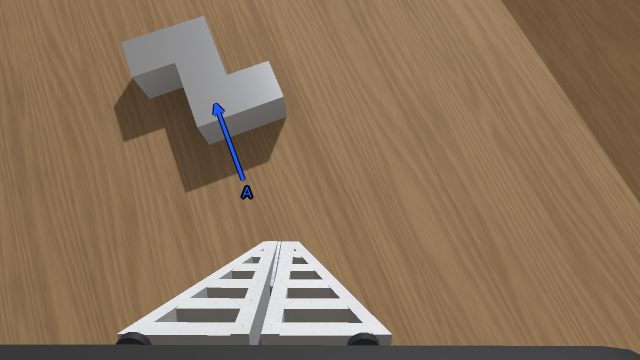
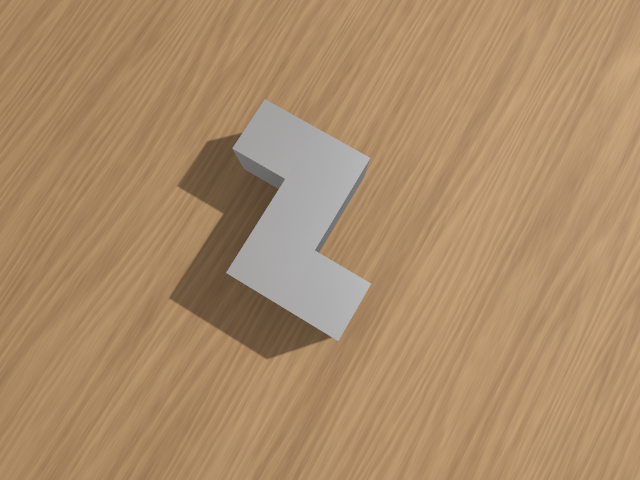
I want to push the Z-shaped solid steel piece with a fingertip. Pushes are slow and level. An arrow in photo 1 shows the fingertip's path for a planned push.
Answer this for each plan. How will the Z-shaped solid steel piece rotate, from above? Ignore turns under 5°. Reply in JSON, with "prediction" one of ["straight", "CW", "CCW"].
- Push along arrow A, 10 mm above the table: {"prediction": "straight"}
